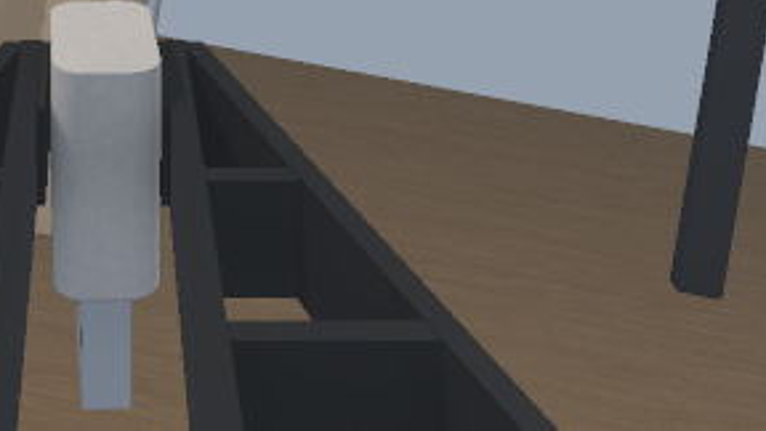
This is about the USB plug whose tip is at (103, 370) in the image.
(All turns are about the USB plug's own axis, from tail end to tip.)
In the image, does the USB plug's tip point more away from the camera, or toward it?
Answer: away
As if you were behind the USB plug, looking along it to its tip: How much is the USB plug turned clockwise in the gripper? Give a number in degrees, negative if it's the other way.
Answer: -3
